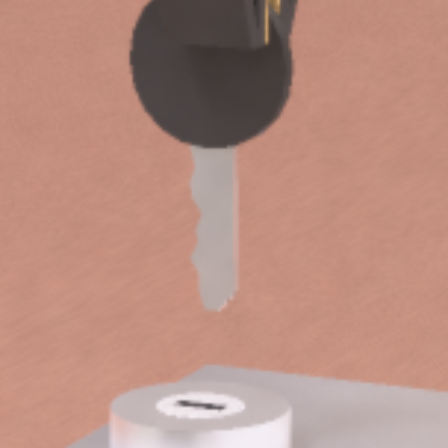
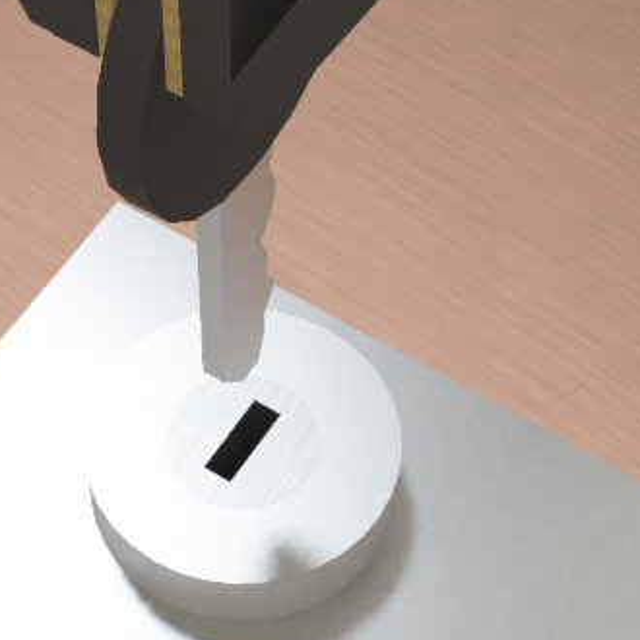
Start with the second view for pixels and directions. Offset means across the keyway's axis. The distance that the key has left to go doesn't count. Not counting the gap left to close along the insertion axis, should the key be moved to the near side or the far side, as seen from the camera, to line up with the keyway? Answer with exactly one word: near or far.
far

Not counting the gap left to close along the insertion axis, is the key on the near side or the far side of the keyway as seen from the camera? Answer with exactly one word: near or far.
near
